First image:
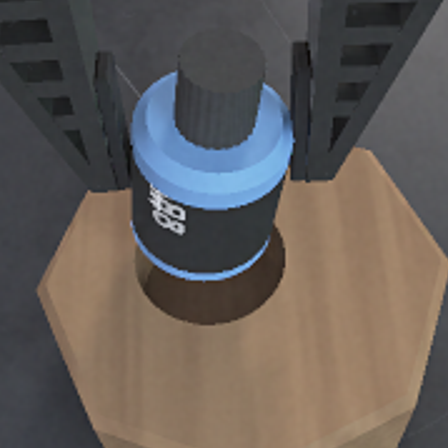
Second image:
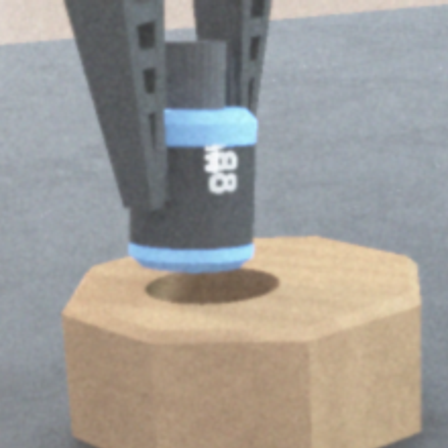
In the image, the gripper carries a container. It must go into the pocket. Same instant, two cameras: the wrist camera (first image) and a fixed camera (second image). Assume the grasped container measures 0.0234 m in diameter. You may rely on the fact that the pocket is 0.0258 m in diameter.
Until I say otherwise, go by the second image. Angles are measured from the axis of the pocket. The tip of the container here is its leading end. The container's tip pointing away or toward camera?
toward

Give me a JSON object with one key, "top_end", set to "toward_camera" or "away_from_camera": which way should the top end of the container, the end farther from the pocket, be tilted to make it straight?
{"top_end": "toward_camera"}

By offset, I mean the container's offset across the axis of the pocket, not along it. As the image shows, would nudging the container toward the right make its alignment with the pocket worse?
No

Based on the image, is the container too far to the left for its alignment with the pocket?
Yes

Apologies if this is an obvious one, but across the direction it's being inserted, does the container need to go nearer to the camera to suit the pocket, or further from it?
nearer

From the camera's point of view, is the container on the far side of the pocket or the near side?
The far side

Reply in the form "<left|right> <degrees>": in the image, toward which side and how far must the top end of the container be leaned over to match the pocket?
left 4

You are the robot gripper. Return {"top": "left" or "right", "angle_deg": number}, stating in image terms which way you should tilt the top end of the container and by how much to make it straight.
{"top": "left", "angle_deg": 4}
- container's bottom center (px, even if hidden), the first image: [200, 225]
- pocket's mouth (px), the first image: [209, 256]
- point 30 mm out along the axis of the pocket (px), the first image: [198, 149]
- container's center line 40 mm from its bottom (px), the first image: [222, 62]
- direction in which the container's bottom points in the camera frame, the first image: [-0.14, 0.59, 0.80]
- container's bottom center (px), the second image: [190, 264]
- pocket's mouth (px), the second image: [212, 285]
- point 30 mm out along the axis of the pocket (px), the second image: [204, 125]
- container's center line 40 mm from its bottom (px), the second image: [193, 44]
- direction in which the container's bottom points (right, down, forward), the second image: [0.00, 0.96, 0.29]
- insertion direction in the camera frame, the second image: [0.07, 0.92, 0.39]
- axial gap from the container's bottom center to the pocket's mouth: 4 mm
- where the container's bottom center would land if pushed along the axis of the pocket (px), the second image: [192, 285]
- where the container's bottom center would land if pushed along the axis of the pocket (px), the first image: [202, 238]

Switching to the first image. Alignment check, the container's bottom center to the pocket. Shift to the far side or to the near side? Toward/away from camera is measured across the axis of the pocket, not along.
near side

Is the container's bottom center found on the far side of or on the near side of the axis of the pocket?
far side
